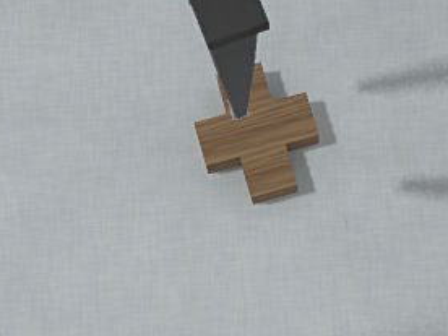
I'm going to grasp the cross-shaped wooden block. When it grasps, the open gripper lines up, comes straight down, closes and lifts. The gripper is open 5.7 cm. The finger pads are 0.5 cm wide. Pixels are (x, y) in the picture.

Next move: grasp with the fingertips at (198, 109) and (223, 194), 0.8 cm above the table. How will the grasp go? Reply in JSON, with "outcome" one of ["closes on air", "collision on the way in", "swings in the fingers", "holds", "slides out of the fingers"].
{"outcome": "holds"}
